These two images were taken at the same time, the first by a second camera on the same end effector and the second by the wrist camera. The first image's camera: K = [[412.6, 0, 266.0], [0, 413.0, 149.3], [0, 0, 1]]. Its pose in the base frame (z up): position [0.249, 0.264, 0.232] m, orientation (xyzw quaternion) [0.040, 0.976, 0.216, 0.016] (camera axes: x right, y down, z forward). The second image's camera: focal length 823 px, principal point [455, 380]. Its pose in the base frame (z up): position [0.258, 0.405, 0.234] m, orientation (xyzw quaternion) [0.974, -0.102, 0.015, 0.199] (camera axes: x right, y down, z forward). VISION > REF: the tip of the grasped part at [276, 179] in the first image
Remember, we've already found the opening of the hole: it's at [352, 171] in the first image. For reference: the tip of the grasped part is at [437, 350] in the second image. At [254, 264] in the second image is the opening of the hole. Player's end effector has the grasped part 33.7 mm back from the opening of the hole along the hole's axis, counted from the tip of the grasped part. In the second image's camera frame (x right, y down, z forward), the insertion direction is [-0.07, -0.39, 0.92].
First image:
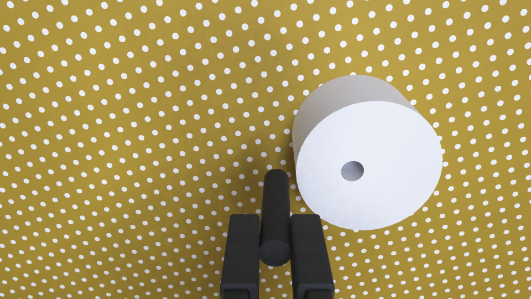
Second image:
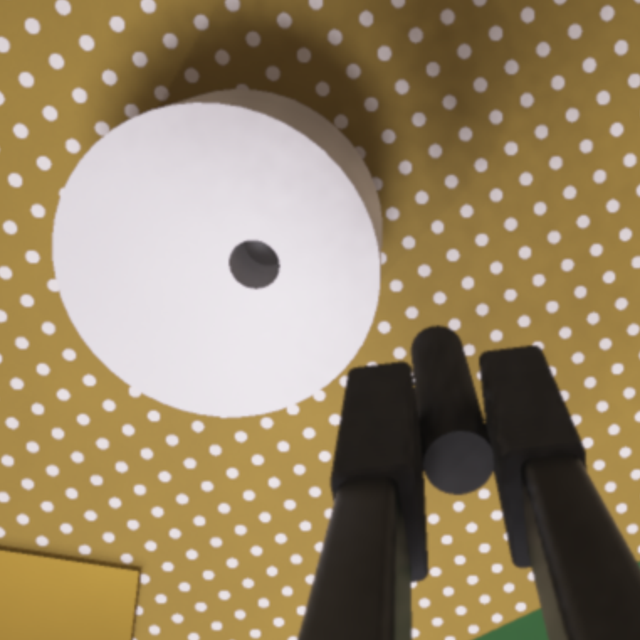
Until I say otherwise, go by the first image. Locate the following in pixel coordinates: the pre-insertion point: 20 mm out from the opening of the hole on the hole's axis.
[360, 191]
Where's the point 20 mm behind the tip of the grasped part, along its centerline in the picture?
[275, 206]
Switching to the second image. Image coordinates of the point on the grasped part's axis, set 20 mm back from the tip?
[444, 390]
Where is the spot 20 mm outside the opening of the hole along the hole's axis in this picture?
[239, 289]
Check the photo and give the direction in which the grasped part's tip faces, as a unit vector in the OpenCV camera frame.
[-0.09, -0.38, 0.92]
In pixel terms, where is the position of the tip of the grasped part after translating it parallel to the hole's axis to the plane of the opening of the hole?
[429, 299]
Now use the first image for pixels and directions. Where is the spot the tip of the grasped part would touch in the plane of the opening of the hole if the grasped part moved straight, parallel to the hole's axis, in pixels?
[275, 146]
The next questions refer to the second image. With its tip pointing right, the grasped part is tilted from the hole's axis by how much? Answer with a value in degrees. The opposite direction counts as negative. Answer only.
-1.0
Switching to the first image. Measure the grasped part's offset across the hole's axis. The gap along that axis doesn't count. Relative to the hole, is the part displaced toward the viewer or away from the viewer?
Toward the viewer
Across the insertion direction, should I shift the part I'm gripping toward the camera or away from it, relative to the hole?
I should shift it away from the camera.
